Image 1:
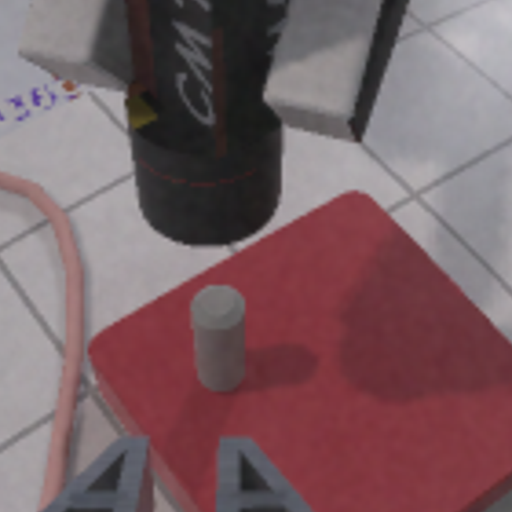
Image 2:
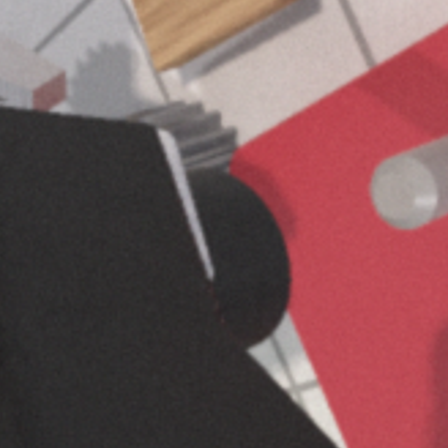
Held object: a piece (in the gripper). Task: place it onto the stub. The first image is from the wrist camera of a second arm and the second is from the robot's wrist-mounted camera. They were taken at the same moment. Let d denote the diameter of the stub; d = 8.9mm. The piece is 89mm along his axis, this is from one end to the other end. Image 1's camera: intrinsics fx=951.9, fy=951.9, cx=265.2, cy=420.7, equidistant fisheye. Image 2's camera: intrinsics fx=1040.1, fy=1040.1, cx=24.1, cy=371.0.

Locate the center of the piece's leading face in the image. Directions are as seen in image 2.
[215, 260]

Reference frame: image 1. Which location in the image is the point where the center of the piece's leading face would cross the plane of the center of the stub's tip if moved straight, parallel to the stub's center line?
[215, 307]

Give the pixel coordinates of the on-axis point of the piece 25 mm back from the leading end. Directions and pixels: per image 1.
[202, 54]

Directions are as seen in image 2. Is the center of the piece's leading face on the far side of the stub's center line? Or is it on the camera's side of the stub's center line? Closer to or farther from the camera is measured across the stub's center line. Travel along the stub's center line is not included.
far side

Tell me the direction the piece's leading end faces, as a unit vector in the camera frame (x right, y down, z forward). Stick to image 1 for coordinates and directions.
[-0.01, 0.46, 0.89]

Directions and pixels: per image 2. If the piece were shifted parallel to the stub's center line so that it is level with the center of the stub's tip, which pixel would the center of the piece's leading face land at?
[385, 190]

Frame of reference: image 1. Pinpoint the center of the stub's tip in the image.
[217, 301]

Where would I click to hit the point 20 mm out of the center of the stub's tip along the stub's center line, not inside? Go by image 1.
[214, 226]

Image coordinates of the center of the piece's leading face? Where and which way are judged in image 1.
[209, 192]

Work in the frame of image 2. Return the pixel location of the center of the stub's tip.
[394, 196]

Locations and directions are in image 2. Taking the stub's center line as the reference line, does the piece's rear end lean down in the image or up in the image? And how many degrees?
down, 1 deg

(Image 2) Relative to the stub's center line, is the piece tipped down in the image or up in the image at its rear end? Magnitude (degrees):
down, 1 deg

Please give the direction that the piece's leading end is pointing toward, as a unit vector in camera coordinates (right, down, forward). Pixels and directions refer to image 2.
[0.77, -0.34, 0.54]
